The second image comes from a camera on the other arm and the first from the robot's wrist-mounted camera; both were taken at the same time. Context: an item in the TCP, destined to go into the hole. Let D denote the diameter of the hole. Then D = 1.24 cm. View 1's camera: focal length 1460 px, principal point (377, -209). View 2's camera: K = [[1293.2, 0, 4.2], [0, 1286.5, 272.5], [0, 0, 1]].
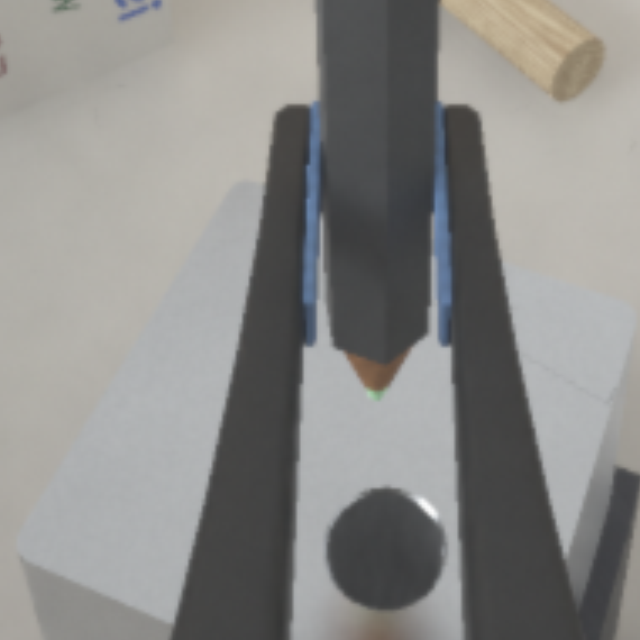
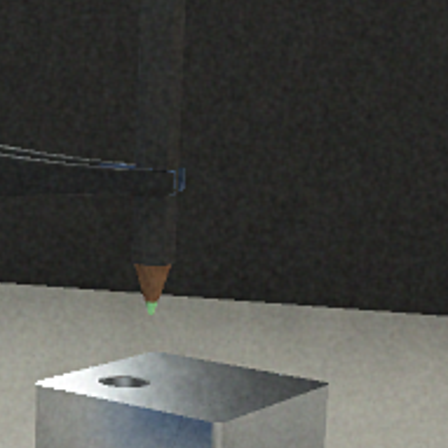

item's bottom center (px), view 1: (376, 396)
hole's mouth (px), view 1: (385, 547)
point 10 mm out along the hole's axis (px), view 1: (384, 495)
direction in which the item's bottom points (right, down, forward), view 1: [0.00, 0.82, 0.57]
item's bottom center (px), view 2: (150, 314)
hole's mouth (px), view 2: (124, 381)
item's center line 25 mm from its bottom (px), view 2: (154, 215)
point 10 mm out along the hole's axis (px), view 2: (125, 343)
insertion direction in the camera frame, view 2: [-0.02, 0.99, 0.15]
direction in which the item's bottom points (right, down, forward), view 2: [-0.02, 0.99, 0.16]
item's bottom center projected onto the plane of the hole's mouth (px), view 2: (148, 383)
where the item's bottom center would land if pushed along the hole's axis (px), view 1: (378, 492)

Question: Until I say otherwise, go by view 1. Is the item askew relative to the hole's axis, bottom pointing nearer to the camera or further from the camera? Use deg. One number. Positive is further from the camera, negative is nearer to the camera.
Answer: 0

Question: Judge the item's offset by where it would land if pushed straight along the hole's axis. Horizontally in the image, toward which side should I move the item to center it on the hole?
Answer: The right.

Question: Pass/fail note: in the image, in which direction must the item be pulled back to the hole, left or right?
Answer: Right

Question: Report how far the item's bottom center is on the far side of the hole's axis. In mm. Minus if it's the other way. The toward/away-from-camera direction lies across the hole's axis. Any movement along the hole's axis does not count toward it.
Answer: 6.0
